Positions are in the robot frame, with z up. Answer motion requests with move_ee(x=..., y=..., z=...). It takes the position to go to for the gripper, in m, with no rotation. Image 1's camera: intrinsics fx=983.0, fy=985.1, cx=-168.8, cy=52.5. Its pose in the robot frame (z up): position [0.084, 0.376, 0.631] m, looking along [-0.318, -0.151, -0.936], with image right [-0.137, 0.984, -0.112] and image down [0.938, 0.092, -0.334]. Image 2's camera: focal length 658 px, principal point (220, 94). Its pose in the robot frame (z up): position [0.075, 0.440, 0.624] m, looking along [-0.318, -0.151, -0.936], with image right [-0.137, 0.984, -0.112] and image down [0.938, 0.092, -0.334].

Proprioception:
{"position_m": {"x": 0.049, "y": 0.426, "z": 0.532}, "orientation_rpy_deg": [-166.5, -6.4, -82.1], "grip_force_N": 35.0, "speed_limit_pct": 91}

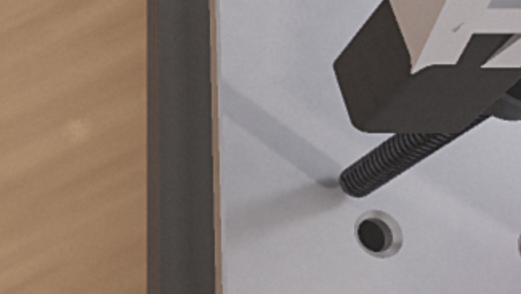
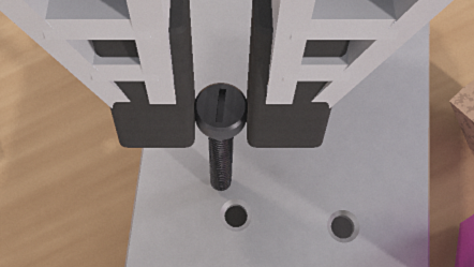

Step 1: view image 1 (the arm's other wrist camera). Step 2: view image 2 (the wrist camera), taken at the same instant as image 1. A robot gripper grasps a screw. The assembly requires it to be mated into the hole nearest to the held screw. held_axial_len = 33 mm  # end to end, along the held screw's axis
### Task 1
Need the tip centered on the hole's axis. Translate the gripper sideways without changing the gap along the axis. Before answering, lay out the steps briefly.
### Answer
Now at {"x": 0.049, "y": 0.426, "z": 0.532}
Move by {"x": 0.005, "y": 0.004, "z": 0.000}
x: 0.049 + 0.005 = 0.054
y: 0.426 + 0.004 = 0.430
z: 0.532 + 0.000 = 0.532
Final answer: move_ee(x=0.054, y=0.430, z=0.532)

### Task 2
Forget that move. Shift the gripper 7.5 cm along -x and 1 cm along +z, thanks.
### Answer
move_ee(x=-0.026, y=0.426, z=0.542)
